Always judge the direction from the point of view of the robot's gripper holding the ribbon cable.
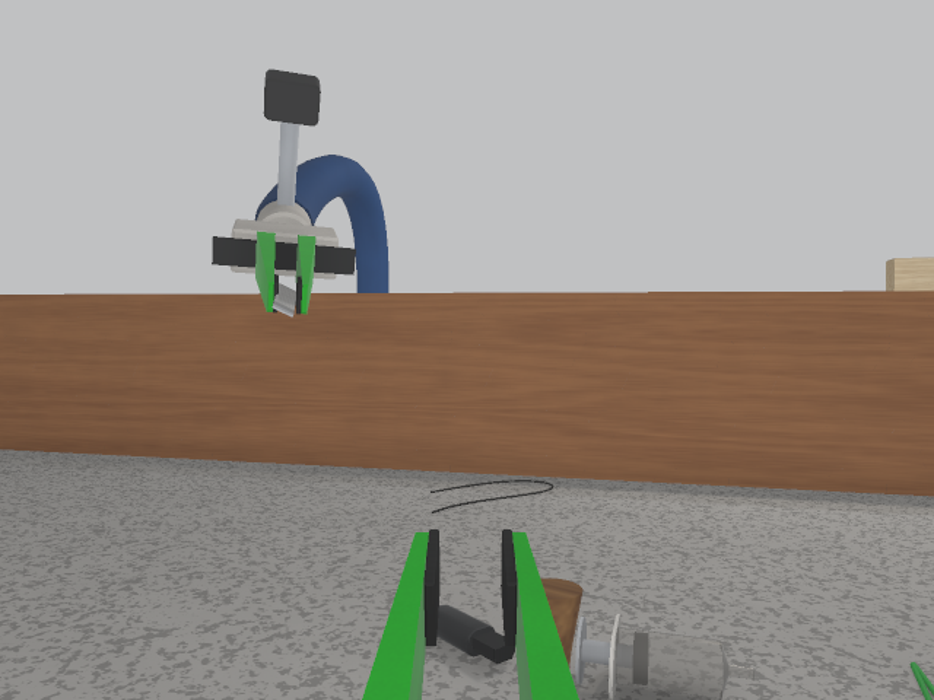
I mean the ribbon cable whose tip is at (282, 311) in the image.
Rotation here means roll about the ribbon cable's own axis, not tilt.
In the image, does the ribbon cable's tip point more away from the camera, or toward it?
Toward
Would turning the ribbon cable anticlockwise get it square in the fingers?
No
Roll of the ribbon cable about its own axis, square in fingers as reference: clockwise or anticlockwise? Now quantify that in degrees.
Anticlockwise, 23.2 degrees
